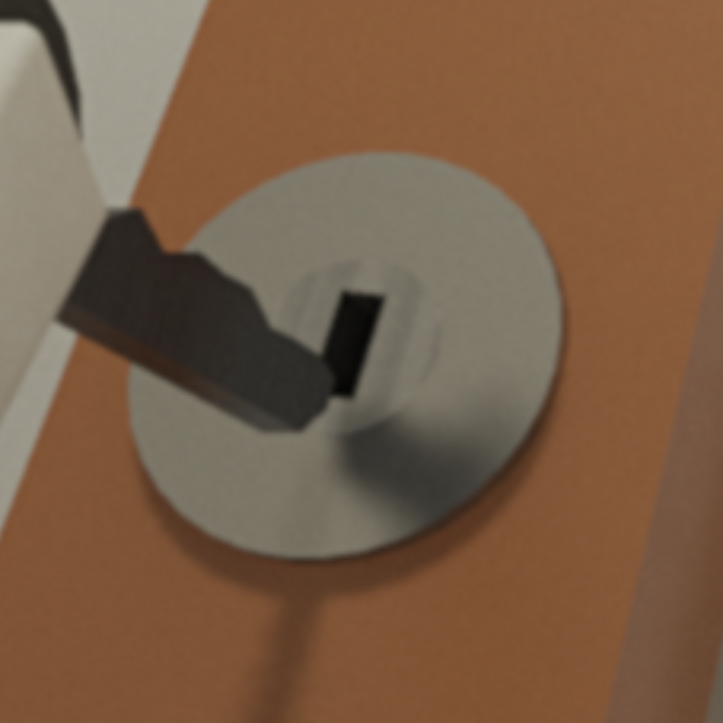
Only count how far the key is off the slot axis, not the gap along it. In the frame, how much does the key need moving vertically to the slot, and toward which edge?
4.7 mm, toward the top edge
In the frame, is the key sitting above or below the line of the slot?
Below
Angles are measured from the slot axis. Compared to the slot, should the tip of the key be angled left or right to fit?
Left.
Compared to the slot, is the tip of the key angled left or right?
Right.
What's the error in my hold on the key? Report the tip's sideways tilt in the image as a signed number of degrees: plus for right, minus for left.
4°
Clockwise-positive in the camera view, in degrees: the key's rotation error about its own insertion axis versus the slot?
-7°
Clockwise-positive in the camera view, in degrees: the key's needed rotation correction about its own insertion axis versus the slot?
7°
